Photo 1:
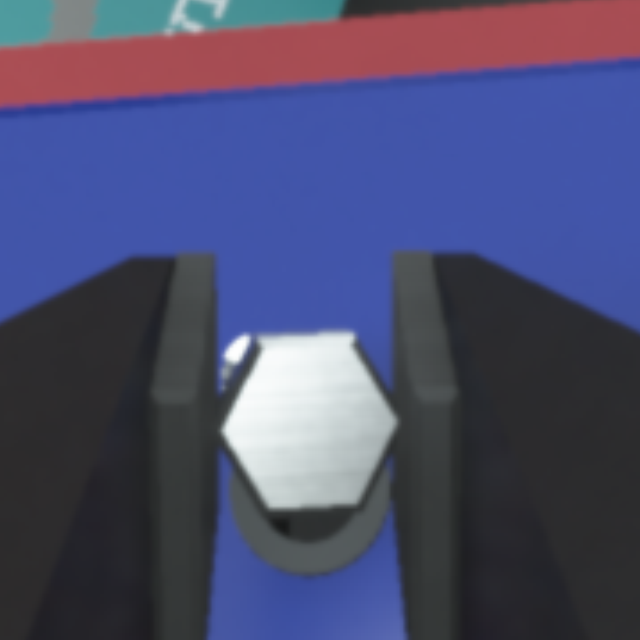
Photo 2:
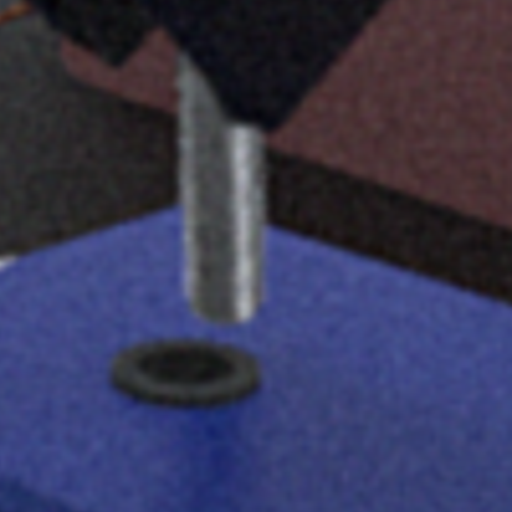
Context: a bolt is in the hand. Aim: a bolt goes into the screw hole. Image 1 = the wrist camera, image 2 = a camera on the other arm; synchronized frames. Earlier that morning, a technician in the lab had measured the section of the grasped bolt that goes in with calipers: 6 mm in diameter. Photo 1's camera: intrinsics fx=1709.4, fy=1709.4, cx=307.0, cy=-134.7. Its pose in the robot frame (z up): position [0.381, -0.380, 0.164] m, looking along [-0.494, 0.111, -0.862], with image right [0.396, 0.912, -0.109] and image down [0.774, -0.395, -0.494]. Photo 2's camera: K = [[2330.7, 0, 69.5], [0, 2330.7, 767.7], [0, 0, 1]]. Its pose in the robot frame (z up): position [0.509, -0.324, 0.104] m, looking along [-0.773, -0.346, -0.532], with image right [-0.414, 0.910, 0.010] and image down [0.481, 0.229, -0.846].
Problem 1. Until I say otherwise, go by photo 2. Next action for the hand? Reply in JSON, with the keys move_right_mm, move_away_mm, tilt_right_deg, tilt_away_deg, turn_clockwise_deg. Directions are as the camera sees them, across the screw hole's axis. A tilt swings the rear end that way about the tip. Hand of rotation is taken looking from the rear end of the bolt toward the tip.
{"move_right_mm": -2.8, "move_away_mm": -7.5, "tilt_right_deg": 3, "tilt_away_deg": 21, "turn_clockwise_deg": 0}
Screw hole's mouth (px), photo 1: (308, 487)
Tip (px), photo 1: (261, 375)
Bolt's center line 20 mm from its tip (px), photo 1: (287, 403)
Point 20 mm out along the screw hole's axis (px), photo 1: (273, 428)
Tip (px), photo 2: (225, 301)
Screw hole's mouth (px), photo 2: (185, 366)
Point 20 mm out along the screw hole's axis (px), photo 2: (196, 101)
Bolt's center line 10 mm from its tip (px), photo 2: (222, 199)
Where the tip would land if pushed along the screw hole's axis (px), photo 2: (224, 330)
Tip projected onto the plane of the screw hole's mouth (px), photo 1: (265, 383)
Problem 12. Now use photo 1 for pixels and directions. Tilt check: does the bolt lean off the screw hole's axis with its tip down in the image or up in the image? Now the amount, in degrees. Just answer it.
Up, 18°
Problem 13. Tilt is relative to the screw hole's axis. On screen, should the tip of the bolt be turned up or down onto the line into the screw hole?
down
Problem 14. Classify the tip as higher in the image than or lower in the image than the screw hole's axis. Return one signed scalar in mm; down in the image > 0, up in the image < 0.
-7.4
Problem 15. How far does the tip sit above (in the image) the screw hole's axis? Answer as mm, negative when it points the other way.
7.4
